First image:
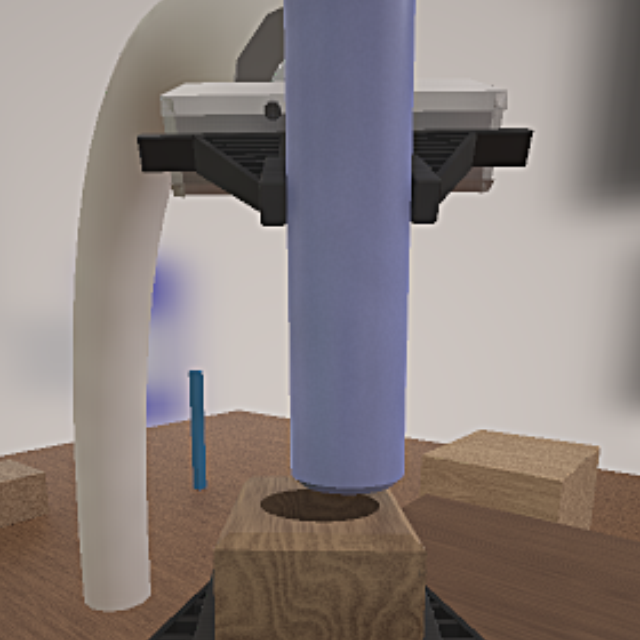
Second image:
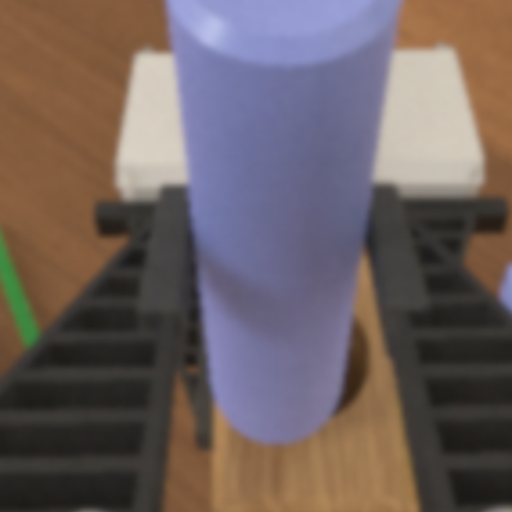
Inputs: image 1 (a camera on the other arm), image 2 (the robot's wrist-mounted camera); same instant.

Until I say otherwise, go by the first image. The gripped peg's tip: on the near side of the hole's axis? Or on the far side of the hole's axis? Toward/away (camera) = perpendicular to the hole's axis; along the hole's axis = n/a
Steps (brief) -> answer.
The first image: tip at (346, 480), hole at (319, 503)
The second image: tip at (276, 377), hole at (306, 353)
Let g be the gap along the axis, d the offset away from the first image's camera, and s the offset to the right in the first image
s ≈ 5.9 mm
In the first image it looks 5.2 mm out along the axis: 0.96 g + 0.27 d - 0.01 s = 5.2
In the second image it looks -4.7 mm out along the axis: 0.33 g - 0.94 d - 0.03 s = -4.7
Solving: g = 3.8 mm, d = 6.1 mm
Final answer: far side

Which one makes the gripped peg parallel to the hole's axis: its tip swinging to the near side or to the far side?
near side

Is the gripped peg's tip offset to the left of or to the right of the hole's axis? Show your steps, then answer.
Tip at (346, 480), hole at (319, 503)
Gap along the axis ≈ 3.7 mm
Pushed straight in, it lands at (346, 496)
Its miss has a component of 26.8 px right
Scale that way ≈ 4.54 px/mm
Offset = 26.8 / 4.54 = 5.9 mm
Final answer: right

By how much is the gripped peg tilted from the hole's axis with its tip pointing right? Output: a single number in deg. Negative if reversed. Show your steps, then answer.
Tip at (346, 480)
50 mm back along its center line: (347, 247)
If it were straight, that would be at (351, 249)
The difference has a component of 3.4 px left
At about 4.8 px/mm, that's 3.4 / 4.8 = 0.7 mm
Its back end leans asin(0.7 / 50) = 1° that way, so its tip points right
Final answer: 1
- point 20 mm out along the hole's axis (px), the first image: (320, 411)
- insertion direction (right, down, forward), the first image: [0.00, 0.99, 0.15]
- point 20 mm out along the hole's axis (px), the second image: (308, 314)
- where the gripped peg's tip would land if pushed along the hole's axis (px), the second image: (276, 383)
